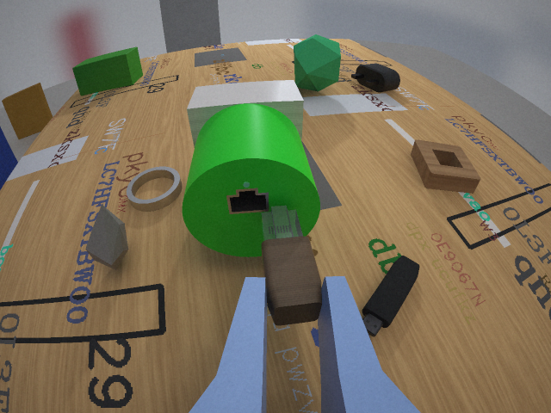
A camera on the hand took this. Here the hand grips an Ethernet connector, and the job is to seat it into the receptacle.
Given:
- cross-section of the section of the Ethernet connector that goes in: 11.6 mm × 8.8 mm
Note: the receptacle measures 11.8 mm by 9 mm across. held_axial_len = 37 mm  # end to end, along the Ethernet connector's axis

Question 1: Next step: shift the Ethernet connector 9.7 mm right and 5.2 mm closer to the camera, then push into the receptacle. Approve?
No. That move goes the wrong way. Swing the Ethernet connector's rear end 4.5 degrees farther from the camera, pivoting on its leading end. Shift the Ethernet connector 9.7 mm left and 5.2 mm closer to the camera. Then push it straight in.
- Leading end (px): x=278, y=217
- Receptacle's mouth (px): x=248, y=203
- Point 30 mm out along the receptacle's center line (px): x=252, y=281
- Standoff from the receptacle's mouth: 3.0 mm
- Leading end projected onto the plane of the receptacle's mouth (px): x=277, y=211
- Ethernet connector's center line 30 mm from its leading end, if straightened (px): x=290, y=296
